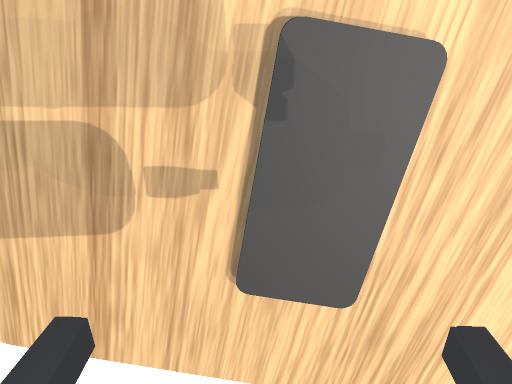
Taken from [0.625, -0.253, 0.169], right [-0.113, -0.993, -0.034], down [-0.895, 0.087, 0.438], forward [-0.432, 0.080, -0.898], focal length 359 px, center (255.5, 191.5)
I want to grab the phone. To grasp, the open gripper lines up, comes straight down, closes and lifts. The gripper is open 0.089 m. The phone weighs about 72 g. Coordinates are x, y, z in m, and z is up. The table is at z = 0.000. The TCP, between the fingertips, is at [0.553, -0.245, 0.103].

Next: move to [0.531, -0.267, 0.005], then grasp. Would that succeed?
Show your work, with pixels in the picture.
Open fingertips: [227, 212] and [400, 214]
Their height above the table: 0.005 m
Way in: clear.
The fingers overlap it by 0.004 m from their tips.
Width at the pads: 0.072 m
Once gripped, the pads press on it about 10° from head-on.
Weight: about 72 g
Center of mass: [323, 185], 0.016 m horizontally from the middle of where it's gripped
The pads can hold that.
Answer: Yes
